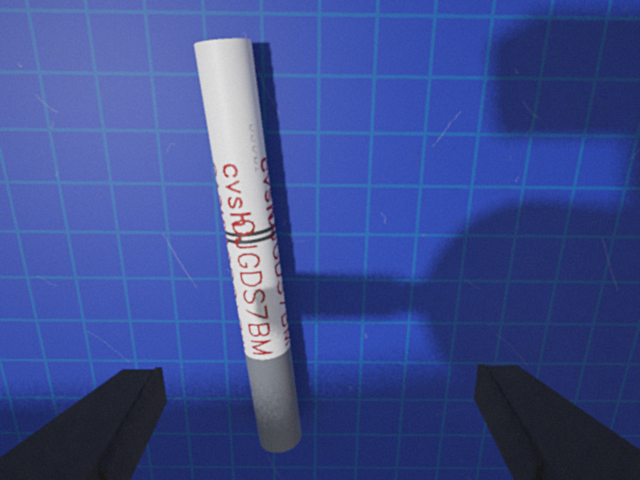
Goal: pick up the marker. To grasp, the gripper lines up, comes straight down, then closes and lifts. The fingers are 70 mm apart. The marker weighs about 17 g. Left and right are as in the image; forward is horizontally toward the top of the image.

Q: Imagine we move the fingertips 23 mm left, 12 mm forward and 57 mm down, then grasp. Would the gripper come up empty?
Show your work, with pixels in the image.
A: Open fingertips: [145, 246] and [355, 244]
Their height above the table: 6 mm
Way in: clear.
The fingers overlap it by 10 mm from their tips.
Width at the pads: 16 mm
Once gripped, the pads press on it head-on.
Weight: about 17 g
Center of mass: [256, 269], 8 mm horizontally from the middle of where it's gripped
The pads can hold that.
Answer: No.

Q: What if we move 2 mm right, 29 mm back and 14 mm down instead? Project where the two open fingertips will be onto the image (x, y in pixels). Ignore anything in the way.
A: [202, 438] and [455, 435]

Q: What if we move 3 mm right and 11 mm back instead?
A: [181, 424] and [481, 421]
